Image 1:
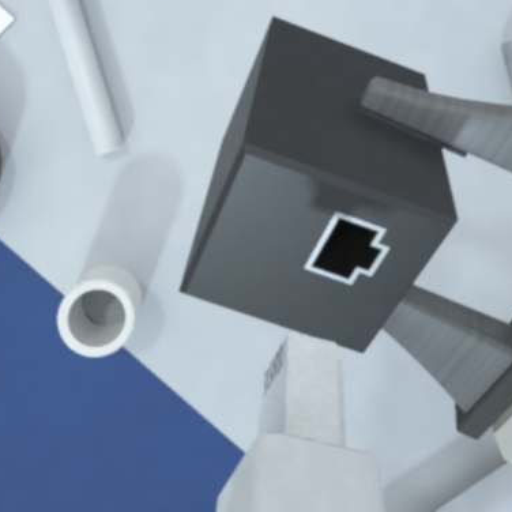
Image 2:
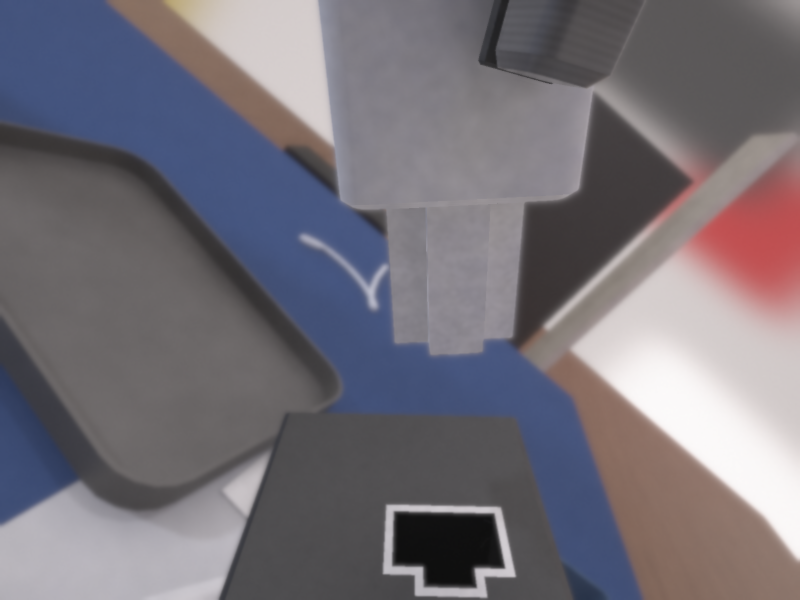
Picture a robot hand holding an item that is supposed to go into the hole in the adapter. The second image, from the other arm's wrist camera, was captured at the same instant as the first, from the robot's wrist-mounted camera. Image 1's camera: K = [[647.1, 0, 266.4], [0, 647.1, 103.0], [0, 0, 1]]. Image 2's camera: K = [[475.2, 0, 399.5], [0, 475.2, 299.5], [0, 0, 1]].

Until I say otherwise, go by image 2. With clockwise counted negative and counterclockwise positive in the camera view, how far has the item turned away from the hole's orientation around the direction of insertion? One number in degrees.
+2°
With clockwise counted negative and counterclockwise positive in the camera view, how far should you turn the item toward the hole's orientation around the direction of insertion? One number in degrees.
-2°
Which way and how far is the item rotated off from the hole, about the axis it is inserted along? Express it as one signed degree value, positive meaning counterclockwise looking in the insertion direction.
+2°
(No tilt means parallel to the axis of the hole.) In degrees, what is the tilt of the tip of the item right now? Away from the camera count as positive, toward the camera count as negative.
+5°
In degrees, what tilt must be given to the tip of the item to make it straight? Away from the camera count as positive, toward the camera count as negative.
-5°
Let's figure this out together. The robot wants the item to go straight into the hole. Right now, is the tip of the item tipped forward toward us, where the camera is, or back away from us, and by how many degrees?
Back away from us, 5 degrees.
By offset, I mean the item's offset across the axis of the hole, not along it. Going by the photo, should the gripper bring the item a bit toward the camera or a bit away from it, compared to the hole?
A bit toward the camera, 6.5 mm.
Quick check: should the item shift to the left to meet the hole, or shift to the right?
It should shift to the right.
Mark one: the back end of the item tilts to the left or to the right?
left
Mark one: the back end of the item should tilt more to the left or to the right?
right
